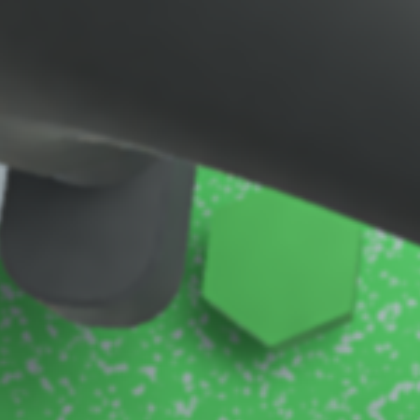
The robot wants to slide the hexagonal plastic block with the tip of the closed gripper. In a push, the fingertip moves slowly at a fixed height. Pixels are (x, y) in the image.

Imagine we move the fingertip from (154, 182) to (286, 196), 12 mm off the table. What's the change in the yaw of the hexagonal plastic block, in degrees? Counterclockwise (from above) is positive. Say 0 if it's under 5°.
-35
